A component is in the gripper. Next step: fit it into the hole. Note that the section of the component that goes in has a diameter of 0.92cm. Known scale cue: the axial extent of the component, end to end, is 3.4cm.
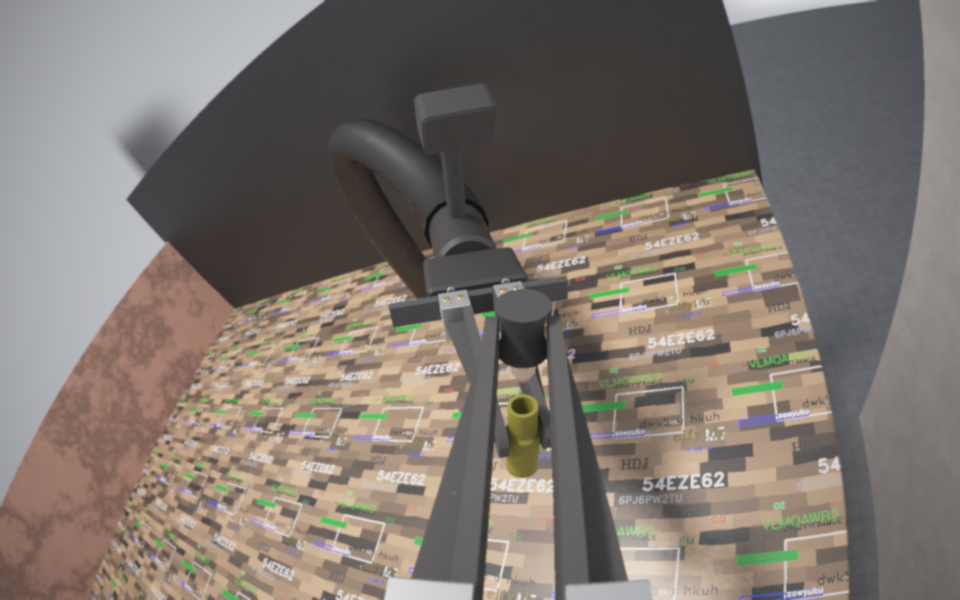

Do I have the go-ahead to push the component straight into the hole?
Yes. It's lined up and straight, so guide it straight in.
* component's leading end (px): (522, 378)
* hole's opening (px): (522, 405)
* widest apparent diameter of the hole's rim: 23 px
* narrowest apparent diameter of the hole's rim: 17 px
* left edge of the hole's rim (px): (510, 405)
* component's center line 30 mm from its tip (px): (522, 315)
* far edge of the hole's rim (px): (522, 397)
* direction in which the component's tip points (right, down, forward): [0.06, 0.82, 0.57]
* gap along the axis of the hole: 15.8 mm
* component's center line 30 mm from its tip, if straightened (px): (522, 315)
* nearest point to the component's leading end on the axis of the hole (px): (522, 378)
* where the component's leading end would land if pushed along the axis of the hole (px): (522, 405)
